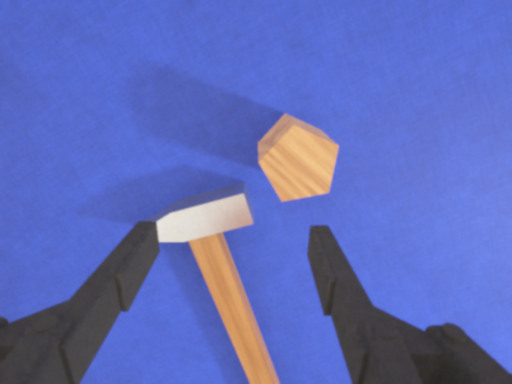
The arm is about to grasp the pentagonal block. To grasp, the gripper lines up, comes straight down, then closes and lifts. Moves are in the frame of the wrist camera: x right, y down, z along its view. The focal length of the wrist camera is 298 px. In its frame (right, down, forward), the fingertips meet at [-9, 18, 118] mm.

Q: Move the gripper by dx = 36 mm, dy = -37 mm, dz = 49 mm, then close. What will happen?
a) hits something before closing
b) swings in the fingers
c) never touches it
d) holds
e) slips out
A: d

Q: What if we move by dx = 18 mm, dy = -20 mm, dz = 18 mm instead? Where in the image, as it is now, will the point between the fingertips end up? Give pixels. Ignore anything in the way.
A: [276, 187]

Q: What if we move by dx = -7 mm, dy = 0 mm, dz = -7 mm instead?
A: [214, 241]

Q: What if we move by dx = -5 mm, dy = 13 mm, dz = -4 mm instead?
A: [219, 273]

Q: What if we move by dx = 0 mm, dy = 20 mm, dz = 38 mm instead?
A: [239, 265]

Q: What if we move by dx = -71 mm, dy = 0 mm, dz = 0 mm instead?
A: [54, 238]

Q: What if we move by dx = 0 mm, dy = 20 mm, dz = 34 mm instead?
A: [238, 266]
